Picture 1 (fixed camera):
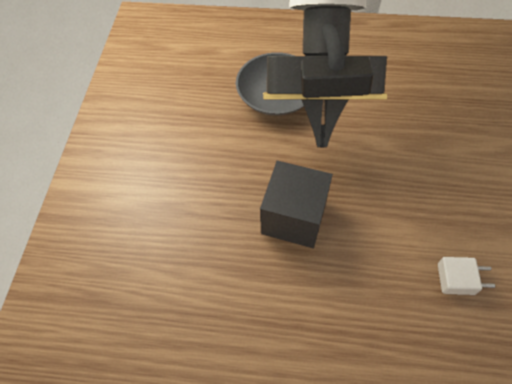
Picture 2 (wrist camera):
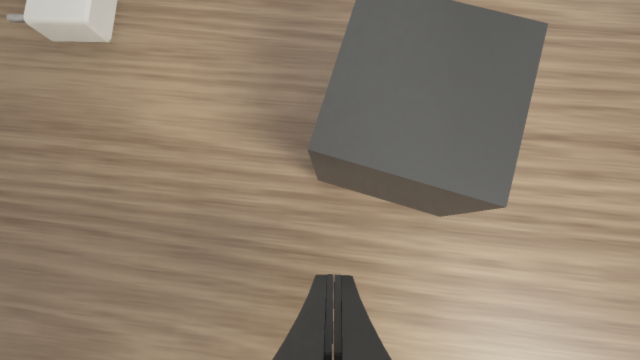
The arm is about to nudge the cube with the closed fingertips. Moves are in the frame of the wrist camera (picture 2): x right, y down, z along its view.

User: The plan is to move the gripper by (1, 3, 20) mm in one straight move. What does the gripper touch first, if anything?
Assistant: Nothing

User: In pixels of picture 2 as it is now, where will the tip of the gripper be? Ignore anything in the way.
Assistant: (334, 273)

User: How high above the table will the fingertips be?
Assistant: 34 mm
